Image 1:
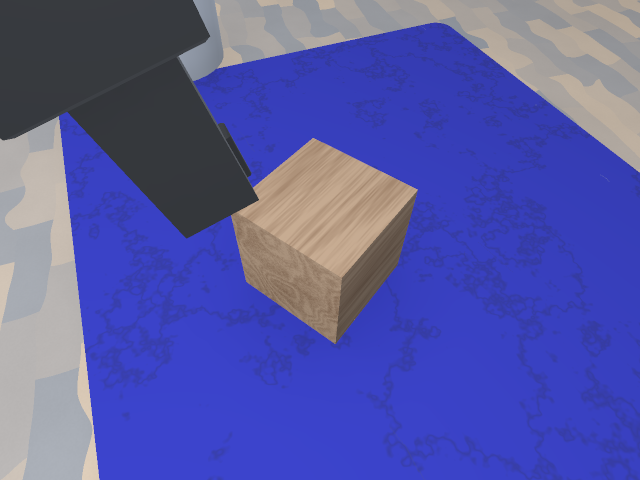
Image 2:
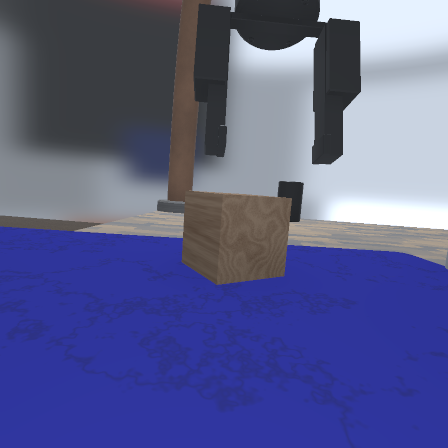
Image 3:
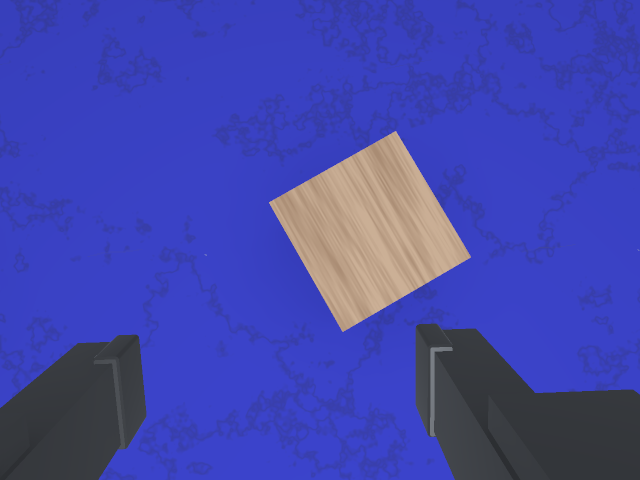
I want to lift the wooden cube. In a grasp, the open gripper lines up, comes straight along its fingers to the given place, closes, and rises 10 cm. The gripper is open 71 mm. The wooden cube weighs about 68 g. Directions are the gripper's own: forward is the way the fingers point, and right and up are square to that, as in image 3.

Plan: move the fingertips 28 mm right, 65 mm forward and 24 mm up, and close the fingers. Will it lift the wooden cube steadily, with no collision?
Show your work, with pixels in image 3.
Open fingertips: (267, 238) and (455, 231)
Their height above the table: 22 mm
Way in: clear.
The fingers overlap it by 30 mm from their tips.
Width at the pads: 64 mm
Once gripped, the pads press on it head-on.
Weight: about 68 g
Center of mass: (362, 236)
The pads can hold that.
Answer: Yes
